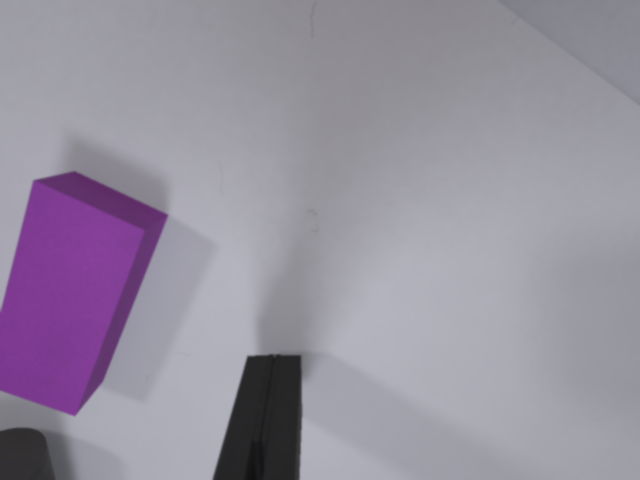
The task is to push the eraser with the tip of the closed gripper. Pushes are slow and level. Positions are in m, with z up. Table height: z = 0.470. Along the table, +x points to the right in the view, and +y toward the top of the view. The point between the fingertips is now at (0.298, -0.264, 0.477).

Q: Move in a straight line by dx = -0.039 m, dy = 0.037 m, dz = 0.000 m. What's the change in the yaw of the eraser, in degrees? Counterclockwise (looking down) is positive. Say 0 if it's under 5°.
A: 31

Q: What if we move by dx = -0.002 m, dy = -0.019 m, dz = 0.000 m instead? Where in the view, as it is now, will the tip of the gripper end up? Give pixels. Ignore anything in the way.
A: (273, 438)

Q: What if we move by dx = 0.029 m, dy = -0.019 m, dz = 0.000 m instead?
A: (381, 435)
